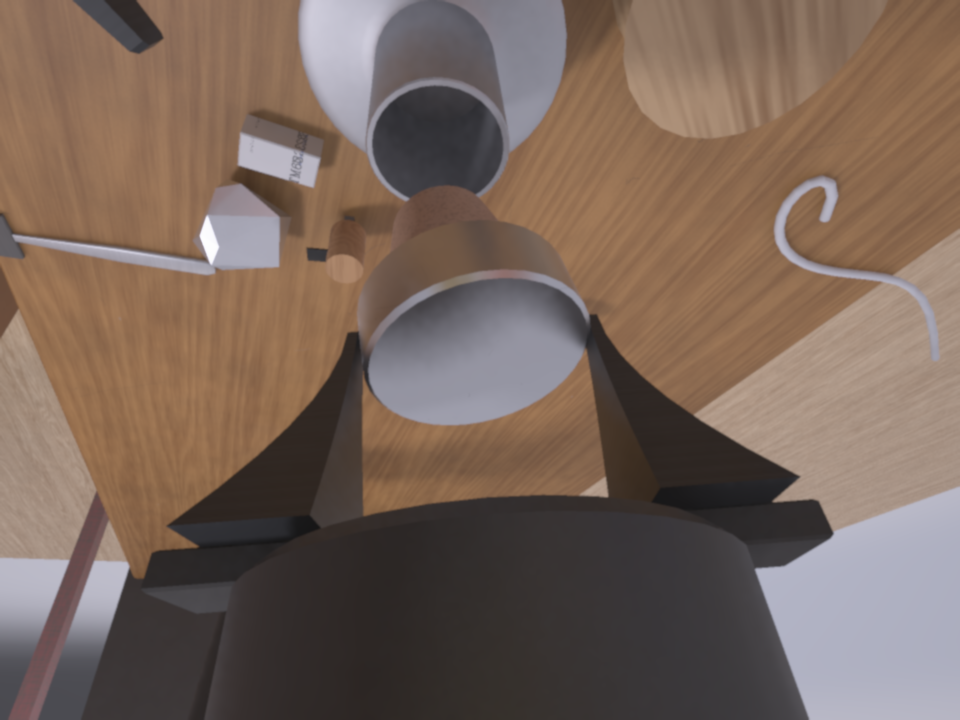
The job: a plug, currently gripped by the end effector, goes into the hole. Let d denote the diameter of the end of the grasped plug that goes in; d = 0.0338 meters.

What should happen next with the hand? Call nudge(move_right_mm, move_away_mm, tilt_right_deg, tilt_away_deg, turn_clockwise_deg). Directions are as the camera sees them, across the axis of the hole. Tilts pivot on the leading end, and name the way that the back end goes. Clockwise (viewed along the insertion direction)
nudge(-0.3, -10.5, -9, 4, 0)
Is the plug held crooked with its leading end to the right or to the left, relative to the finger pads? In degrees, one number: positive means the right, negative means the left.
-9
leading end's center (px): [442, 229]
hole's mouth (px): [438, 151]
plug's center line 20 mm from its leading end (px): [457, 280]
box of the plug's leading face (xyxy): [393, 185, 489, 267]
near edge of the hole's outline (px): [436, 85]
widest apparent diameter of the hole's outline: 132 px
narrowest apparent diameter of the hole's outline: 119 px
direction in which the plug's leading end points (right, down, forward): [-0.22, -0.75, 0.62]
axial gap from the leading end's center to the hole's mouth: 18.6 mm
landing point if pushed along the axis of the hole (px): [440, 185]
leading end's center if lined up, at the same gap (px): [439, 195]
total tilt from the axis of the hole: 10 deg
